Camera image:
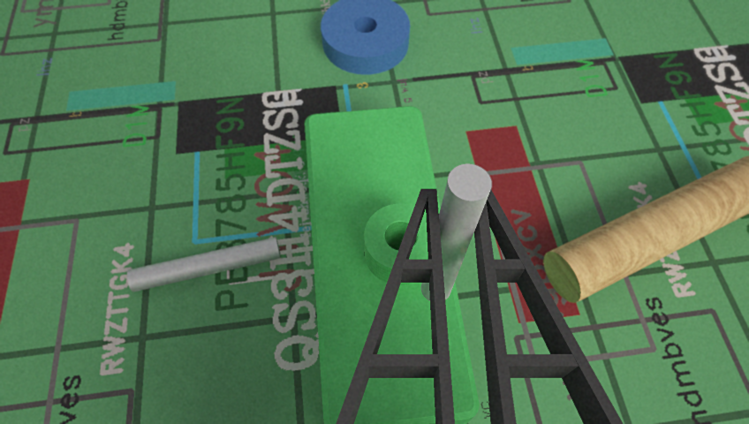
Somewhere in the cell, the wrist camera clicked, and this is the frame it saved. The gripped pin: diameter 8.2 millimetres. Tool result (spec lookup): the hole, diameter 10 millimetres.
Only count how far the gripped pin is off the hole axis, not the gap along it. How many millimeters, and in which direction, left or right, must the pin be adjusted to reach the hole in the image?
12.6 mm, left
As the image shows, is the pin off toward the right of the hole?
Yes
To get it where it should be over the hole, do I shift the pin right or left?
left
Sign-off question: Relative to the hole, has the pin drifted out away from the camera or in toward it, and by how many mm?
In toward the camera, 18.7 mm
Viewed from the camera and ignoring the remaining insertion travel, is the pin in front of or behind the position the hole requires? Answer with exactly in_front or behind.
in_front
